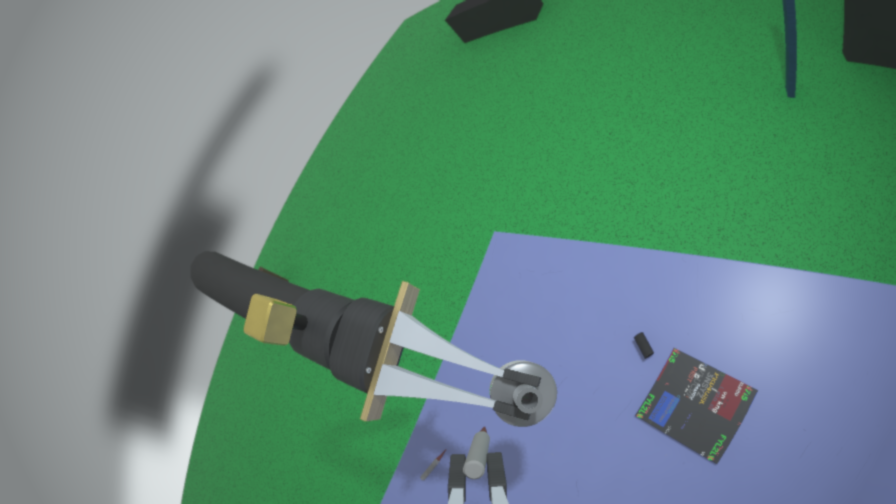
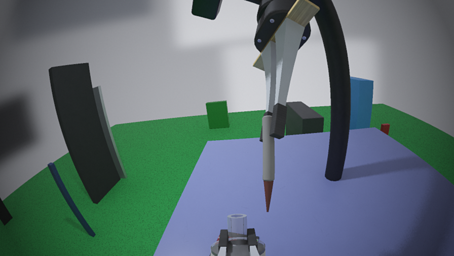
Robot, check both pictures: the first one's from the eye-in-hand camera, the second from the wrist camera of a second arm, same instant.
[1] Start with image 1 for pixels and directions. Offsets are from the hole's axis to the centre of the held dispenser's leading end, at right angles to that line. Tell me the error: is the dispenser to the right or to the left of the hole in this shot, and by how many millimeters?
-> To the left, 29.9 millimeters
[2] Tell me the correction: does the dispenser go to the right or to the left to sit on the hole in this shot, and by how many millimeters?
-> To the right, 29.9 millimeters
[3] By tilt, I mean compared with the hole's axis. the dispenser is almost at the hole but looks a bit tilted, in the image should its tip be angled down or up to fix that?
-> its tip should be angled down.
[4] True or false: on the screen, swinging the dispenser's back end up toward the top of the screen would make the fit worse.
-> False
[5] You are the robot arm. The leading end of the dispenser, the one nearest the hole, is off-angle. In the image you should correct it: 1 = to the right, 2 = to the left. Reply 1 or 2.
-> 2
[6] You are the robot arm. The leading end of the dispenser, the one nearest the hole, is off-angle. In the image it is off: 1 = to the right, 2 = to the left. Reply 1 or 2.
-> 1
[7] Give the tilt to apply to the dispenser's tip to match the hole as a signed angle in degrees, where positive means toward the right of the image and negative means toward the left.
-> -4°
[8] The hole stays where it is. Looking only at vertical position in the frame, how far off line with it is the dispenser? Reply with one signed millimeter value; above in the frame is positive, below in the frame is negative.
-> -16.1 mm
